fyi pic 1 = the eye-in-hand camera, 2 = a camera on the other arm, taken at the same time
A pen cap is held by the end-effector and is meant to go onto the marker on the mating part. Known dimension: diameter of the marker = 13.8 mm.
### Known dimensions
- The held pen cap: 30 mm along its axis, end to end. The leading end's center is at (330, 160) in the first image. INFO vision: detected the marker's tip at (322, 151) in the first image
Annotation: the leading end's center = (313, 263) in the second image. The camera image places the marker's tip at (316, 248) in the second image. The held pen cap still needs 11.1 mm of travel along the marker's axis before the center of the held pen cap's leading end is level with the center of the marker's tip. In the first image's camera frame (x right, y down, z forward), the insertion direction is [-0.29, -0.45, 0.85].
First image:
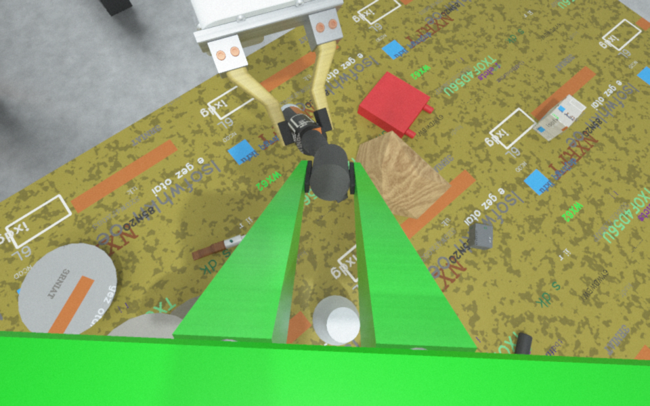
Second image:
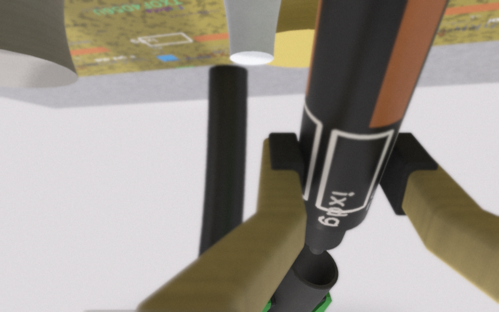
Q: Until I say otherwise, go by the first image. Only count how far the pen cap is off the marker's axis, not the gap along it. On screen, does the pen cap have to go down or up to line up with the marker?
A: Up
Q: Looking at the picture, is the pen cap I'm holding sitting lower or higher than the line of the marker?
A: lower
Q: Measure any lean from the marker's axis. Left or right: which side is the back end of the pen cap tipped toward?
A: Left
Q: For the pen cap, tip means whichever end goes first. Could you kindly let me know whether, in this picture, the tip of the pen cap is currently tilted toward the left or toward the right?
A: The tip is tilted toward the right.
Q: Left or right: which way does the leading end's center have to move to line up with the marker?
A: Left
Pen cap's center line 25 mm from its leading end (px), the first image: (330, 178)
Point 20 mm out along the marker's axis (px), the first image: (334, 164)
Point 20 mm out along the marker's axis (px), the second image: (308, 281)
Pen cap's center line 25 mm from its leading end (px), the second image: (283, 302)
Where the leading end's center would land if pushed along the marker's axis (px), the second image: (318, 244)
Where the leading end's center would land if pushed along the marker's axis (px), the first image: (324, 153)
